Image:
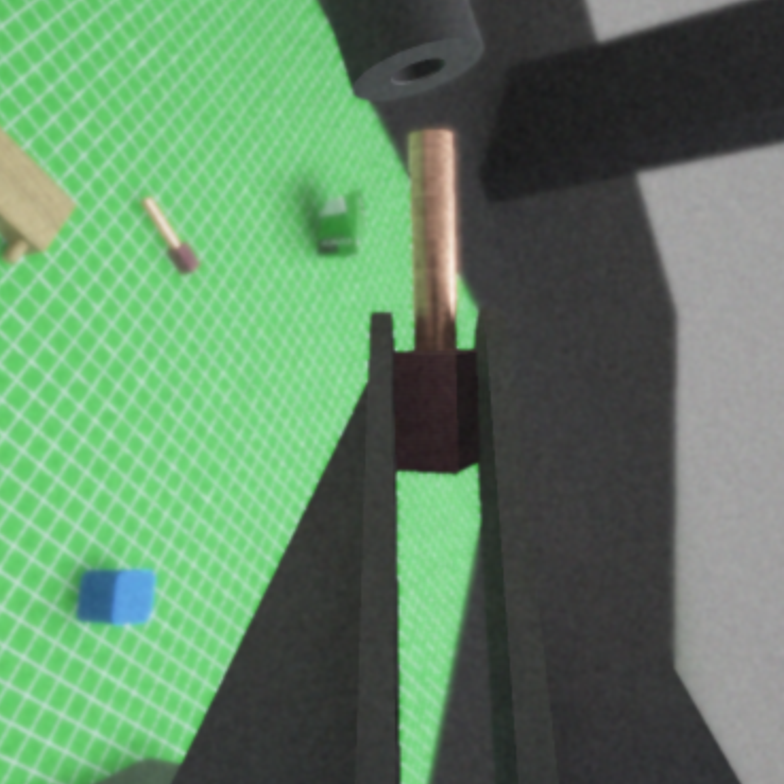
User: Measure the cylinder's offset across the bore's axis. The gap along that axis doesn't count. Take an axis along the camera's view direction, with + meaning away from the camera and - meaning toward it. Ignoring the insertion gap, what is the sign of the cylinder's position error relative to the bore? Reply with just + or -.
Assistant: -

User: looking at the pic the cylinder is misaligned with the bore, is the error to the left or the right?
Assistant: to the left

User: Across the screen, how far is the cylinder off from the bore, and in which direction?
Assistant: 1.0 mm to the left

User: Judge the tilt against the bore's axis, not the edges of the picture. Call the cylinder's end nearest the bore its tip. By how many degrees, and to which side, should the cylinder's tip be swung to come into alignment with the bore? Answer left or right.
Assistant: 17 degrees, left
